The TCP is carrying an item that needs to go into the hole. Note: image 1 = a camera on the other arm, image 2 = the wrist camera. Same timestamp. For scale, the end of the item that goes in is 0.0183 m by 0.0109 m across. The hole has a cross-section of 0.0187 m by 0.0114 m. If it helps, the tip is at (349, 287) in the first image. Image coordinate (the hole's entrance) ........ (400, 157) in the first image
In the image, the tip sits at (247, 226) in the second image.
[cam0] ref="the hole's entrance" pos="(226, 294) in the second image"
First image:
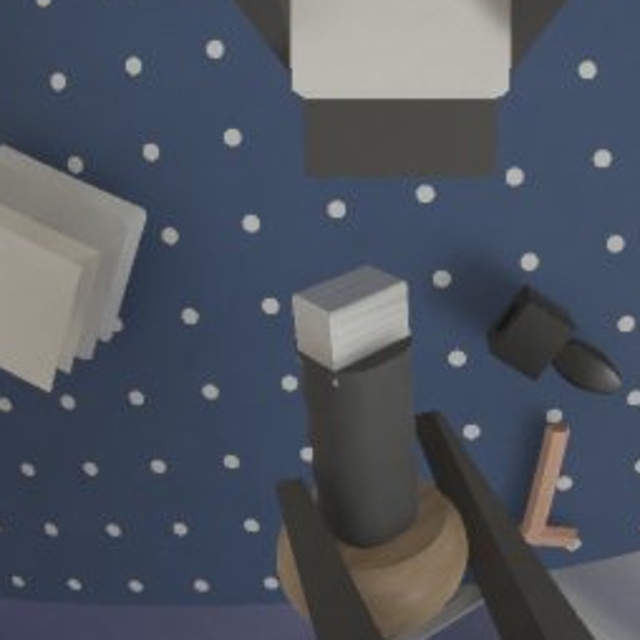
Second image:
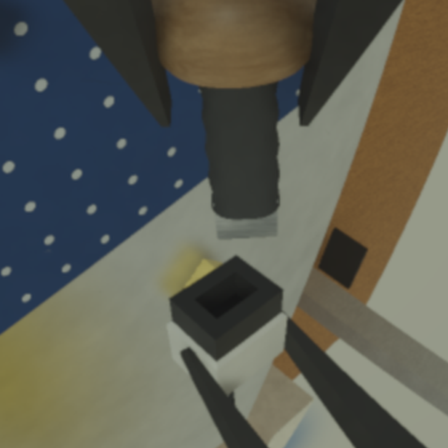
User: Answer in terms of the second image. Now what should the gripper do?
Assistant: Swing the item's back end 3° right, pivoting on its tip. Twist it 43° counterclockwise, as seen from its back end. Move the item 0.67 cm left and 0.65 cm closer to the camera. Then slide it straight in.
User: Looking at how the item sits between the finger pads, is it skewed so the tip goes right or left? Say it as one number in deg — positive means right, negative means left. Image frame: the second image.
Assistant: 3
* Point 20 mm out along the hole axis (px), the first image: (400, 263)
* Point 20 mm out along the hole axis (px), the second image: (225, 252)
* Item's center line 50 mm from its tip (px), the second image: (238, 82)
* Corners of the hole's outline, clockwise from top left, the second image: (194, 299), (235, 271), (258, 289), (216, 319)
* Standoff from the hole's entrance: 2.51 cm
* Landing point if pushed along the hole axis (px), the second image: (246, 280)
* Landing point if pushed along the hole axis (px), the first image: (347, 156)
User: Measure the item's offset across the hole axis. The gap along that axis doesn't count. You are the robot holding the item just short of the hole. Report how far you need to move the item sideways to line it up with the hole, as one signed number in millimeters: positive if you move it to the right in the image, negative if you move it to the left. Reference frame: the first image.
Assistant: +9.3 mm
